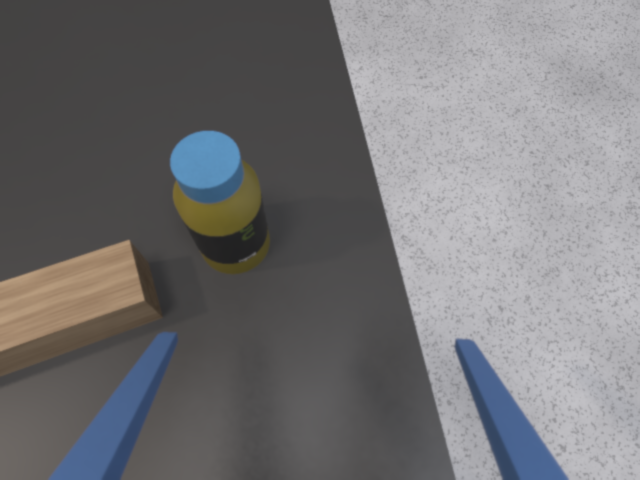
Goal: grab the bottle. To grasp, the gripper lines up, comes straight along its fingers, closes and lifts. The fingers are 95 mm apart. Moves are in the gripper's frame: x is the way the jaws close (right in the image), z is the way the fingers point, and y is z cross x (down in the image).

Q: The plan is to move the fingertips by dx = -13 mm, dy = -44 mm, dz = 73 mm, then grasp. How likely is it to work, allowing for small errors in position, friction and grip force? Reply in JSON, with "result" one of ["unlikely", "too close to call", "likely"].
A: {"result": "too close to call"}
